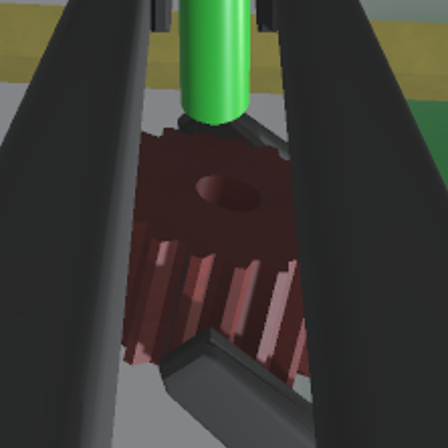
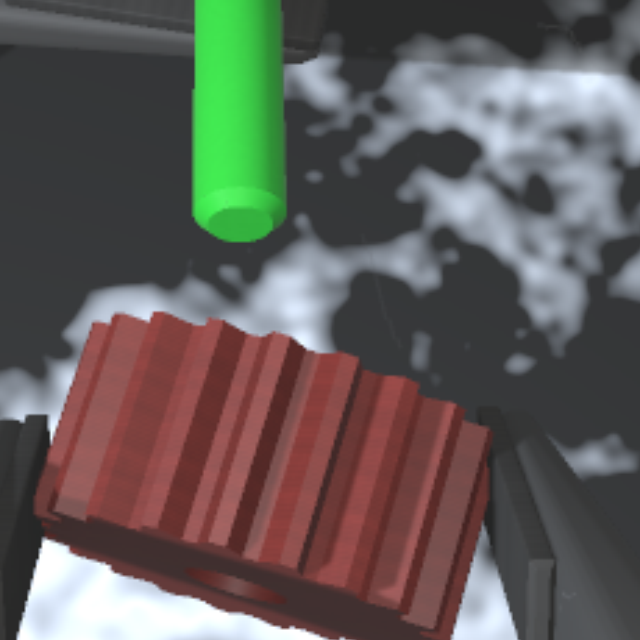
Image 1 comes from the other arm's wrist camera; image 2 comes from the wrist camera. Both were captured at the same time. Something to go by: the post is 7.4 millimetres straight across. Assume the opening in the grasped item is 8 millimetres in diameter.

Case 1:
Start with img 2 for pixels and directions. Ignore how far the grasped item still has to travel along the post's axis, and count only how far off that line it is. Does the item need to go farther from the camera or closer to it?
Farther from the camera, by 1.6 mm.
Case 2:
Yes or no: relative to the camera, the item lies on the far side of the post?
No
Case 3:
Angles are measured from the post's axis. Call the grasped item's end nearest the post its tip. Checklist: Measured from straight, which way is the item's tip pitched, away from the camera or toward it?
The tip is pitched 13° toward the camera.
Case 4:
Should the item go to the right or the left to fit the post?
It should go to the left.
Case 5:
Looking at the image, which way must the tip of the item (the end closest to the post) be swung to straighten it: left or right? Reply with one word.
left
